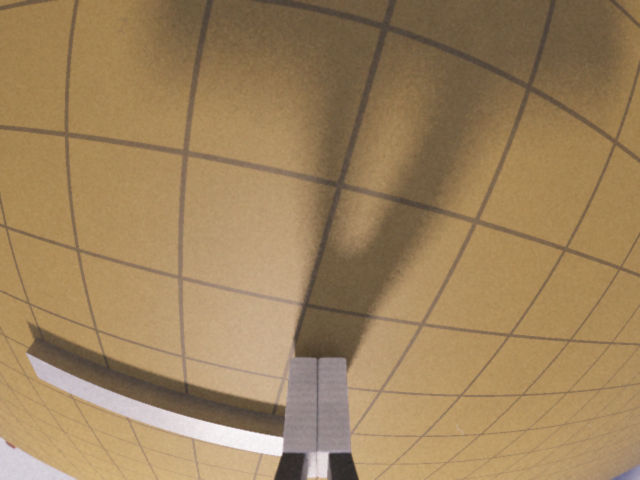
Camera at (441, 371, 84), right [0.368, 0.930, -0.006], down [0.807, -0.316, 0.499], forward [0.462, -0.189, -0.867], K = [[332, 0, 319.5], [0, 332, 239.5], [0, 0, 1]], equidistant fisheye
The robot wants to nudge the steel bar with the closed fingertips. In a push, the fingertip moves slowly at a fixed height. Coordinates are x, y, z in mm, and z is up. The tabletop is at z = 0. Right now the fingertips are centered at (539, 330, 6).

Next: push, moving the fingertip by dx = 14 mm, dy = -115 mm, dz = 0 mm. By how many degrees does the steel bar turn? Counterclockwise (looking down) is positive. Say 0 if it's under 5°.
-34

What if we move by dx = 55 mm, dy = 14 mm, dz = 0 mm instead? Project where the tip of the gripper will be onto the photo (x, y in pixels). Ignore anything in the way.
(386, 428)
